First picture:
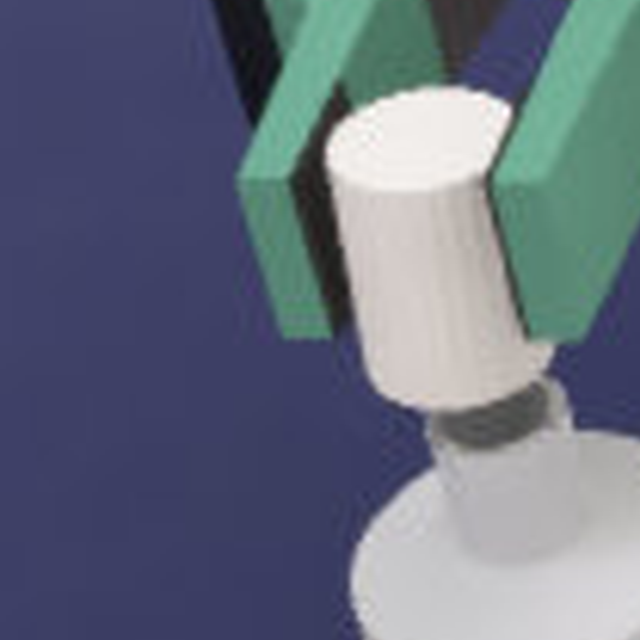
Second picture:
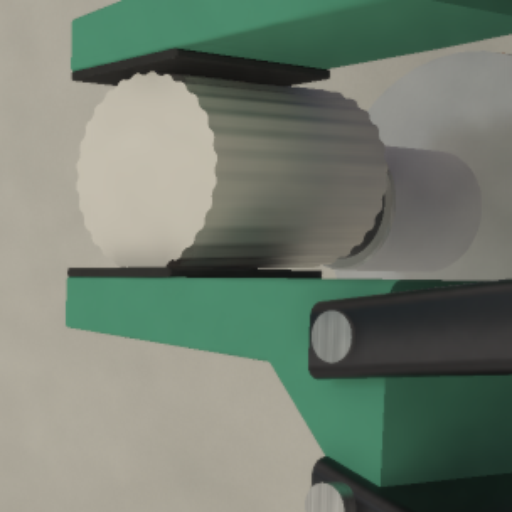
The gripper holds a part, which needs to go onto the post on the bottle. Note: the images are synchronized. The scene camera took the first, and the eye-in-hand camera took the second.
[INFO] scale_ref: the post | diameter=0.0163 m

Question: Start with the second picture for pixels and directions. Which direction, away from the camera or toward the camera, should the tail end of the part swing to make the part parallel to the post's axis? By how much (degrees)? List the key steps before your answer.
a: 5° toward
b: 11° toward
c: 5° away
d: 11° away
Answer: Leading end at (311, 179)
20 mm back along its center line: (201, 175)
If it were straight, that would be at (190, 170)
The difference has a component of 10.8 px toward the camera
At about 5.85 px/mm, that's 10.8 / 5.85 = 1.8 mm
Its tail end leans asin(1.8 / 20) = 5° that way, so its leading end points away from the camera
So: c

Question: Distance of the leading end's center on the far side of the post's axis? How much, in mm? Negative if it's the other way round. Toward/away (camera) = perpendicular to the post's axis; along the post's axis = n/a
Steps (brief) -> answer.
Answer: The second picture: leading end at (311, 179), post at (342, 206)
The first picture: leading end at (461, 355), post at (495, 411)
Let g be the gap along the axis, d the offset away from the second picture's camera, and s the offset downward in the second picture
s ≈ -3.1 mm
In the second picture it looks 4.0 mm out along the axis: 0.67 g + 0.75 d + 0.01 s = 4.0
In the first picture it looks 7.3 mm out along the axis: 0.79 g - 0.53 d - 0.32 s = 7.3
Solving: g = 7.2 mm, d = -1.1 mm
So: -1.1

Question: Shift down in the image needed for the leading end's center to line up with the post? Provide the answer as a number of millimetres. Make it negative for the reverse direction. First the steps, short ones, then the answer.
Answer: Leading end at (311, 179), post at (342, 206)
Gap along the axis ≈ 7.3 mm
Pushed straight on, it lands at (352, 182)
Its miss has a component of 24.5 px up in the image
Scale that way ≈ 7.93 px/mm
Offset = 24.5 / 7.93 = 3.1 mm
So: 3.1

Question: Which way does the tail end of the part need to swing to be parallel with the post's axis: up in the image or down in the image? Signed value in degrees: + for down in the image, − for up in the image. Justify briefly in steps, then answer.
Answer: Leading end at (311, 179)
20 mm back along its center line: (201, 175)
If it were straight, that would be at (190, 170)
The difference has a component of 4.4 px down in the image
At about 8.82 px/mm, that's 4.4 / 8.82 = 0.5 mm
Its tail end leans asin(0.5 / 20) = 1° that way, so its leading end points up in the image
So: -1
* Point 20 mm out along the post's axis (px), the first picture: (460, 277)
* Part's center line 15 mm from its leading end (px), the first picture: (442, 246)
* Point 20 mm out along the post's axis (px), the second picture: (227, 199)
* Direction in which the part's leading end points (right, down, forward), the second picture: [0.80, -0.08, 0.59]
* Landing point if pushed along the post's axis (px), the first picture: (474, 403)

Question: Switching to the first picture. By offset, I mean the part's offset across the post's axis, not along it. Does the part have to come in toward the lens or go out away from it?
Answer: in
